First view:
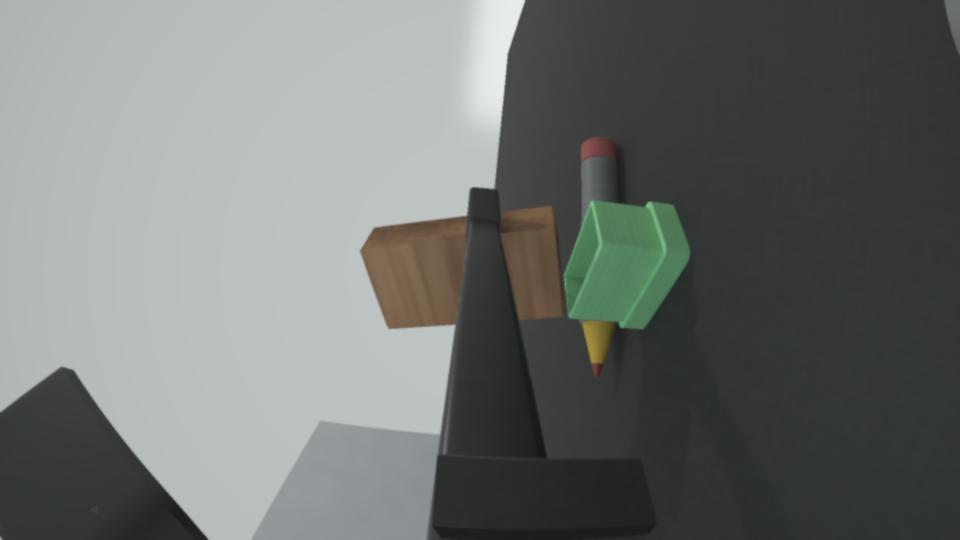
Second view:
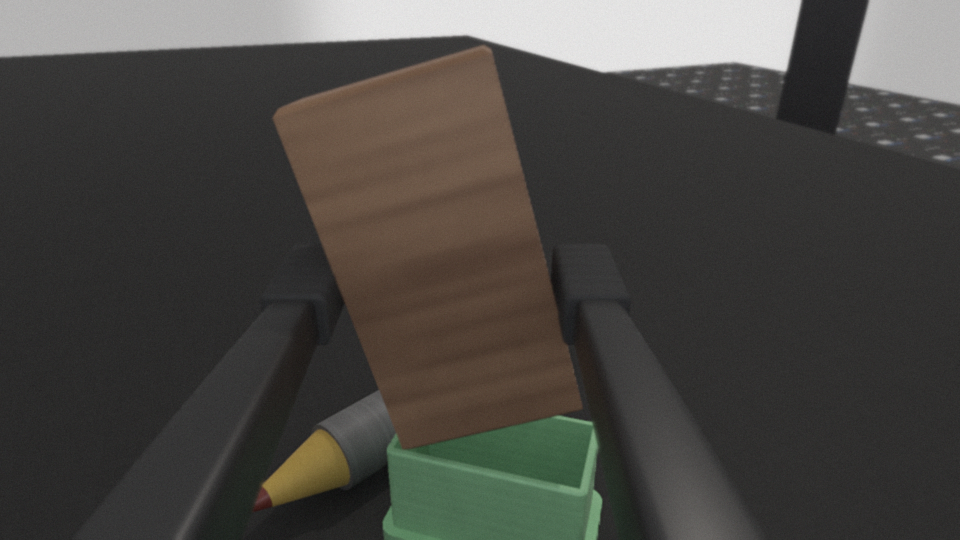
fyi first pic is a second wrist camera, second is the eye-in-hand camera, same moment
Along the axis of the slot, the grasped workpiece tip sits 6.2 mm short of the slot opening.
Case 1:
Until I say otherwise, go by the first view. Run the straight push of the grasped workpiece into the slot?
Not yet. Swing the grasped workpiece's tail end 11° up in the image and 12° towards the camera, pivoting on its leading end. Twist it 17° clockwise, as seen from its tail end. Then guide it straight in.

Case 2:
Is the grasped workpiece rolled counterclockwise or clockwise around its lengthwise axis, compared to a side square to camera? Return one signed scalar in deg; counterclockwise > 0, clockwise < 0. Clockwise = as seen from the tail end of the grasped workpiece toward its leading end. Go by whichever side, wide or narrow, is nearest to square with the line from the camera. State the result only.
-32

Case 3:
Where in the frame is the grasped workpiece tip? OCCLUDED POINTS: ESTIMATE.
(560, 261)

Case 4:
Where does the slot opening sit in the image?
(580, 262)

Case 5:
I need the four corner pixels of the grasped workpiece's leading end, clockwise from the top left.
(555, 209), (557, 229), (565, 312), (562, 289)

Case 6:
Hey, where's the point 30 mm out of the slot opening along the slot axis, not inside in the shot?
(486, 253)

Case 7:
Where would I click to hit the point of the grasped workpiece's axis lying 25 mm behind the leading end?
(483, 269)

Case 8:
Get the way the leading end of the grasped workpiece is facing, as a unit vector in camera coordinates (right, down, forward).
[0.98, -0.09, -0.17]

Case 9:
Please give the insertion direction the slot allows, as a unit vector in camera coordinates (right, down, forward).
[0.99, 0.09, 0.05]

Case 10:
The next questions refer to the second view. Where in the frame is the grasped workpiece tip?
(492, 409)

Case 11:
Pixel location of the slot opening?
(495, 436)

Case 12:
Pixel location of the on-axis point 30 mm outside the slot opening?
(498, 297)

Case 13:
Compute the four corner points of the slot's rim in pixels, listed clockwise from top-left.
(426, 393), (593, 425), (580, 489), (393, 447)

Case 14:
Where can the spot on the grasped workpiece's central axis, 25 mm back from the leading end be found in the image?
(454, 289)

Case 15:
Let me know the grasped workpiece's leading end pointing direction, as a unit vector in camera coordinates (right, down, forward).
[0.27, 0.90, 0.35]

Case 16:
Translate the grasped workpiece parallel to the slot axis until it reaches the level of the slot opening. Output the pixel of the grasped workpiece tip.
(492, 435)

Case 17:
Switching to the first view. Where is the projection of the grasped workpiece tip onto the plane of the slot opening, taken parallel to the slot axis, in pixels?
(579, 263)
